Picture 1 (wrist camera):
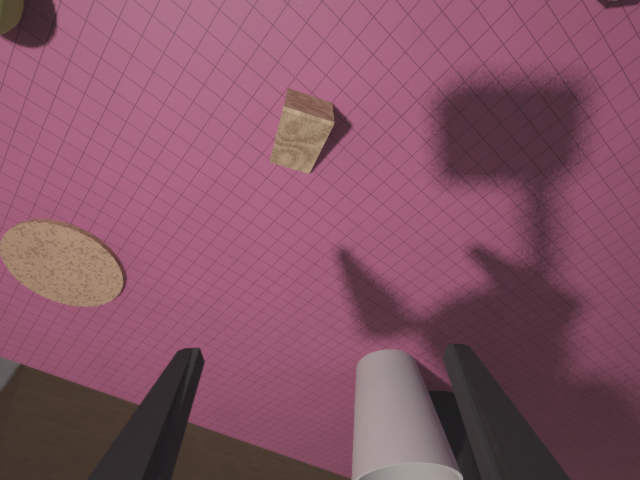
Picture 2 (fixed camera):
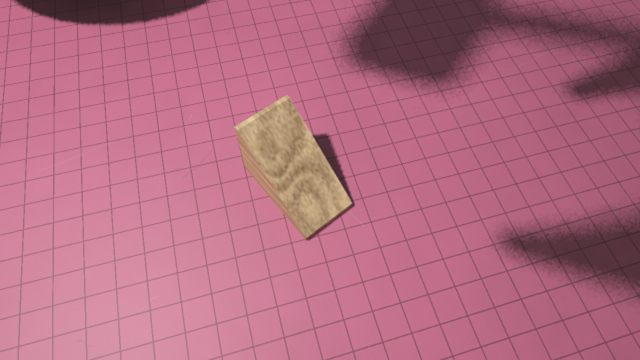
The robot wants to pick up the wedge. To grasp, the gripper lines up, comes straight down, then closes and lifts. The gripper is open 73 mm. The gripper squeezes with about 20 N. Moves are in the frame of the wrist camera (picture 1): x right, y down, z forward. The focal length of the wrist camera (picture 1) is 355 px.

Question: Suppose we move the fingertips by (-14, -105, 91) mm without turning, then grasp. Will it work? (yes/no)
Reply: yes
